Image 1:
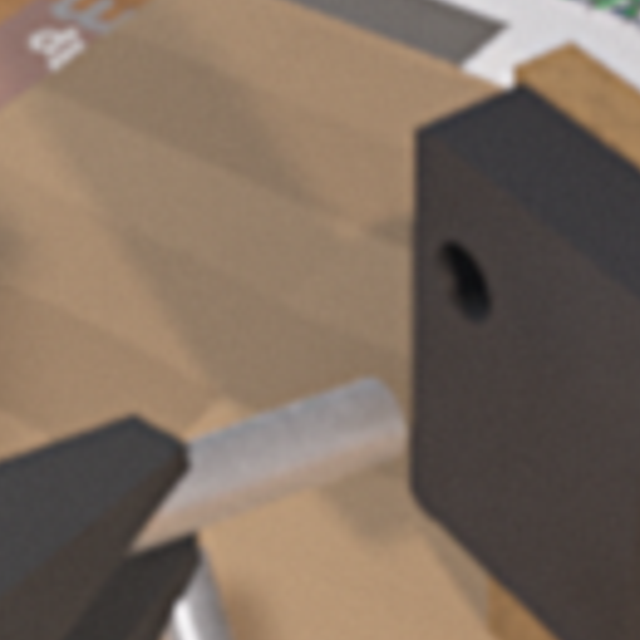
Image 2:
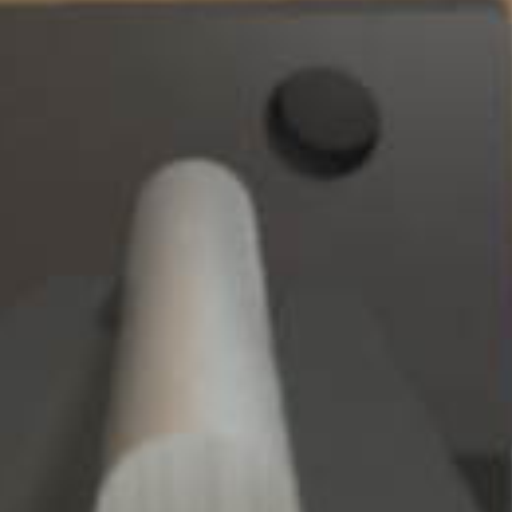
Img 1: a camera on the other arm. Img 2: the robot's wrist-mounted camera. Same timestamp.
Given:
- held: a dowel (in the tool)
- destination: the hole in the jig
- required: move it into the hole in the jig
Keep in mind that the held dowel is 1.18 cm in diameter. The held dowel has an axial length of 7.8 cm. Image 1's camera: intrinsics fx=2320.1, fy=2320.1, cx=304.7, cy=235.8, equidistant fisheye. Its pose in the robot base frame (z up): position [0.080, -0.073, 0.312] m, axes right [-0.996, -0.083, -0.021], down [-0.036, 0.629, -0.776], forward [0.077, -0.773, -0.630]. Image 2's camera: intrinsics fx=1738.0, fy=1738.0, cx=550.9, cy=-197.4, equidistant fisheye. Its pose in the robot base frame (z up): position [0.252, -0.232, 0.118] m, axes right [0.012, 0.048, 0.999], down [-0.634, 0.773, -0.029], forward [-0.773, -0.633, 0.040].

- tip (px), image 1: (379, 418)
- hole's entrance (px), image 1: (463, 282)
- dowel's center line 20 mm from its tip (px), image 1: (262, 460)
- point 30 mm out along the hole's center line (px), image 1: (289, 365)
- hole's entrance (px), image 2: (322, 123)
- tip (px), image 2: (194, 216)
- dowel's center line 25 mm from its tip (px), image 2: (194, 282)
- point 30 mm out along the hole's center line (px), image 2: (293, 182)
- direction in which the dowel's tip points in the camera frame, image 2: [-0.20, 0.00, 0.98]
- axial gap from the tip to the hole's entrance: 19.0 mm
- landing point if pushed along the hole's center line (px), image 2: (221, 177)
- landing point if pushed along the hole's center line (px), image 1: (486, 365)

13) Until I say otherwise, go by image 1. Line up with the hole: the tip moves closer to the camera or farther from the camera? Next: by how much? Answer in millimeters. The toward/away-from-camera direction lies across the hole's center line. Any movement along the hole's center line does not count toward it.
4.7 mm closer

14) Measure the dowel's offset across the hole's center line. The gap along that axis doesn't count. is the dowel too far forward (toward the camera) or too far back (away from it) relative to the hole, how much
too far back, 4.7 mm

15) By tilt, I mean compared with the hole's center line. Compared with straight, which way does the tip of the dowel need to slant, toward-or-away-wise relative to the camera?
Toward the camera

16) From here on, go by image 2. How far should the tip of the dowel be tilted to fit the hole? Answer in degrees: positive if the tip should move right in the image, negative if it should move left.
+9°
